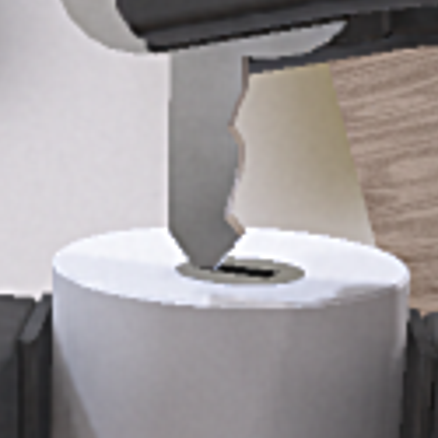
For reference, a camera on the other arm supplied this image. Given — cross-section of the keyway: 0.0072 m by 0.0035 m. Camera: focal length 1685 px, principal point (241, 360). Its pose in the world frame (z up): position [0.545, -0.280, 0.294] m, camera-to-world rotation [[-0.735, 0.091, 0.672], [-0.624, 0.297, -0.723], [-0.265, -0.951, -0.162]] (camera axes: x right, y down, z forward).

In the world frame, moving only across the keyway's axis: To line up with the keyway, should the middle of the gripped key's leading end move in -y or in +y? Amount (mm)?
11 mm -y

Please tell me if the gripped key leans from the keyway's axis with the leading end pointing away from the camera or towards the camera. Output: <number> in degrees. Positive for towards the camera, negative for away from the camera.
+2

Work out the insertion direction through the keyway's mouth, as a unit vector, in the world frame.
[0.30, 0.12, -0.95]

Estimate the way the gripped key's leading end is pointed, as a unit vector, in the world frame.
[0.26, 0.13, -0.96]

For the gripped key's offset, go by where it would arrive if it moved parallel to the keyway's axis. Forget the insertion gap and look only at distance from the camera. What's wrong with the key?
Too close to the camera.

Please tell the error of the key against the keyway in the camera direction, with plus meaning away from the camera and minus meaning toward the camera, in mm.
-11 mm

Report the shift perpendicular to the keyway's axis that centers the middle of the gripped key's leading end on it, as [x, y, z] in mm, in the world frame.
[4.9, -10.6, 0.2]

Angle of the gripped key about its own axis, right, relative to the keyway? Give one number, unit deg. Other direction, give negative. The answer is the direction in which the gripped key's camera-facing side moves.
+12

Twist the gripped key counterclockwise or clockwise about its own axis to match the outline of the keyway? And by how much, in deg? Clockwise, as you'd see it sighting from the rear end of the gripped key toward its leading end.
12 degrees clockwise

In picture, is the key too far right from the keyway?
No

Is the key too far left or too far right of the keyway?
left
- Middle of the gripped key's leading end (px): (207, 265)
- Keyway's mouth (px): (240, 271)
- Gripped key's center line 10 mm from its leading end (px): (208, 152)
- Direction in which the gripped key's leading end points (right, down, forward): [-0.01, 0.97, 0.24]
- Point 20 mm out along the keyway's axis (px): (248, 59)
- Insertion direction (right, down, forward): [-0.04, 0.96, 0.27]
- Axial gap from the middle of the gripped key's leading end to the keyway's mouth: 3 mm
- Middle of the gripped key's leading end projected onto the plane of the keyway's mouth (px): (206, 297)
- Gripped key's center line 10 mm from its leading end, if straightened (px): (211, 153)
